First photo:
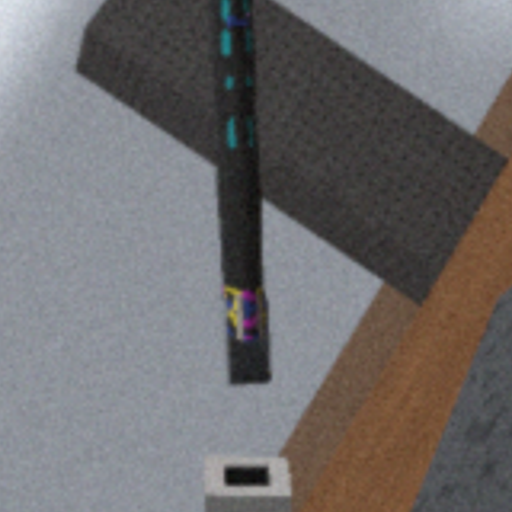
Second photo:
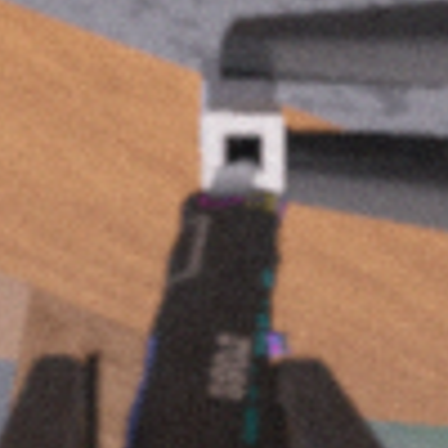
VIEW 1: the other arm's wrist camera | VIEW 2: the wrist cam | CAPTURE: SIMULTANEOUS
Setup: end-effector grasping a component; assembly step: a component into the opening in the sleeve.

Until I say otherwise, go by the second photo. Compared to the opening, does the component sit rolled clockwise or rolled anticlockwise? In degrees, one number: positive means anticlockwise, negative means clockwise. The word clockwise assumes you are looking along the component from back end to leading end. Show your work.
Across its leading end, its midline runs from [215, 184] to [258, 183]
Matched to the opening, that would run from [215, 182] to [258, 184]
So it's rolled about 5° anticlockwise
Final answer: +5
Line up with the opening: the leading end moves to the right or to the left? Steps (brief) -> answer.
Leading end at [236, 183], opening at [243, 153]
Gap along the axis ≈ 9.7 mm
Pushed straight in, it lands at [233, 153]
Its miss has a component of 10.0 px to the left
Scale that way ≈ 9.56 px/mm
Offset = 10.0 / 9.56 = 1.0 mm
Final answer: right
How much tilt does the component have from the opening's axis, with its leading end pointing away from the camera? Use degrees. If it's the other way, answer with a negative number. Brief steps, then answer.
If it were straight, the component would be seen about 19° from end-on
It's seen about 22° from end-on
Its back end leans 22 - 19 = 3° further from the camera, so its leading end points nearer to the camera
Final answer: -3
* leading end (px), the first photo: [247, 378]
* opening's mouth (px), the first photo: [246, 475]
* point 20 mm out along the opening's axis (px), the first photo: [249, 278]
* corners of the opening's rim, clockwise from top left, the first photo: [223, 464], [268, 465], [271, 486], [224, 486]
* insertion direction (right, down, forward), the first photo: [0.01, 0.97, 0.26]
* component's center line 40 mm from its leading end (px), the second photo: [202, 382]
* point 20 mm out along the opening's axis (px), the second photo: [252, 220]
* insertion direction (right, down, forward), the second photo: [0.08, -0.15, 0.99]
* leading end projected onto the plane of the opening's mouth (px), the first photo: [246, 470]
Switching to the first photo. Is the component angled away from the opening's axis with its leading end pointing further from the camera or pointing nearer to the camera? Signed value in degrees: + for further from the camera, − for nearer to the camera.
-6
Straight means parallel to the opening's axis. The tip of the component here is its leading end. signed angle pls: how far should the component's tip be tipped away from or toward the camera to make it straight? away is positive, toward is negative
+6°
